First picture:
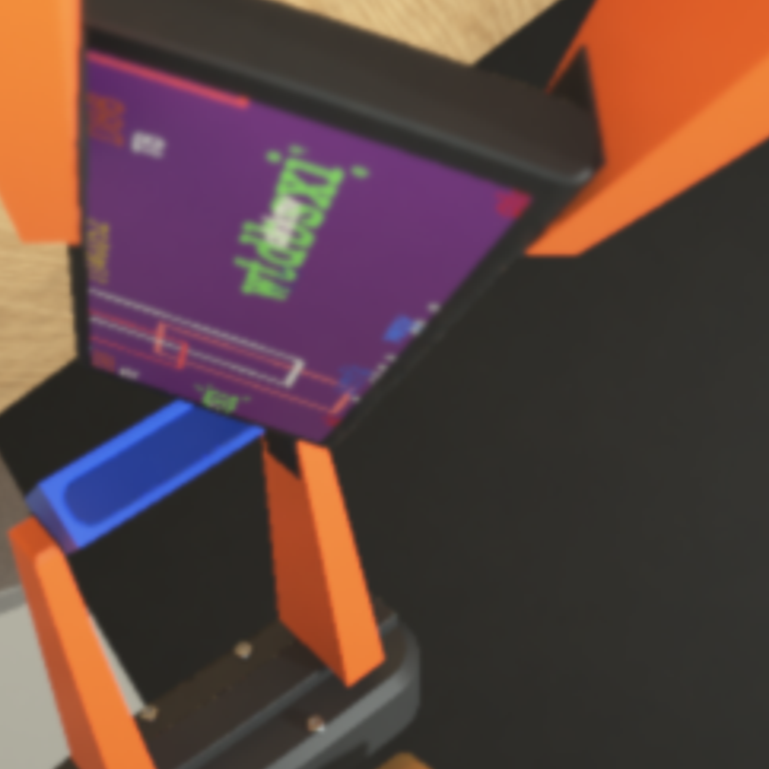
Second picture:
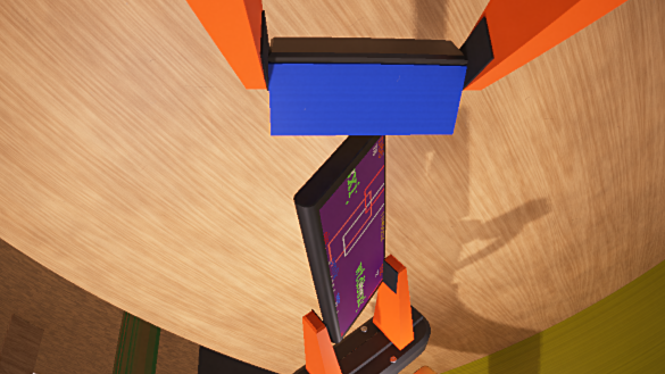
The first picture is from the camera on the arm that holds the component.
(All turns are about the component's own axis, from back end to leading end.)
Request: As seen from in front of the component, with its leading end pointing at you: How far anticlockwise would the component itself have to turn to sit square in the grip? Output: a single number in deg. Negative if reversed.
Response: -19
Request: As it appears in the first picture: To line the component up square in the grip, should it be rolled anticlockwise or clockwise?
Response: anticlockwise
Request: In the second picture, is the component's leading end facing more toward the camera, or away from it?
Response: toward
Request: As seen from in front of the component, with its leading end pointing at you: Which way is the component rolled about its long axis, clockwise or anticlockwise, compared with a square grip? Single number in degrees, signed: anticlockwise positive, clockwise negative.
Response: 19
